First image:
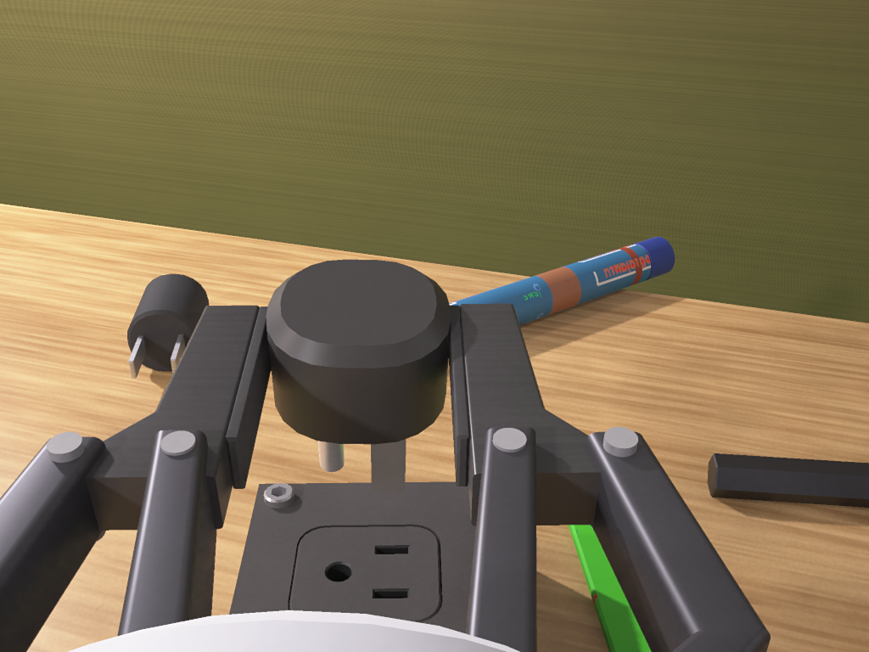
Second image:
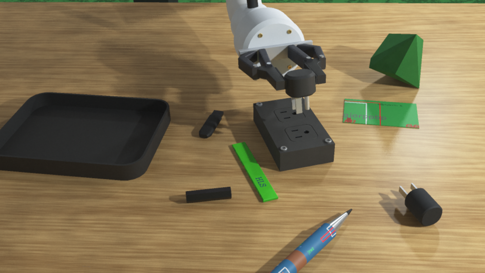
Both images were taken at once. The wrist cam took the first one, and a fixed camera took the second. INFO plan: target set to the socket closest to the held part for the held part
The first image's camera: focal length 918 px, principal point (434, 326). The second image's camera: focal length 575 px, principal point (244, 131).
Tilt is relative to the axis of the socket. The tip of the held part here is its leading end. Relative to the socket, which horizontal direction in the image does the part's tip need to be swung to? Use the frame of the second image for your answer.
Left
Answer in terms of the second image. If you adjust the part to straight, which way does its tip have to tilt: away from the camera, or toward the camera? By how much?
Away from the camera, 10 degrees
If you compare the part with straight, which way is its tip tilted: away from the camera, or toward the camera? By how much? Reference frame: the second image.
Toward the camera, 10 degrees
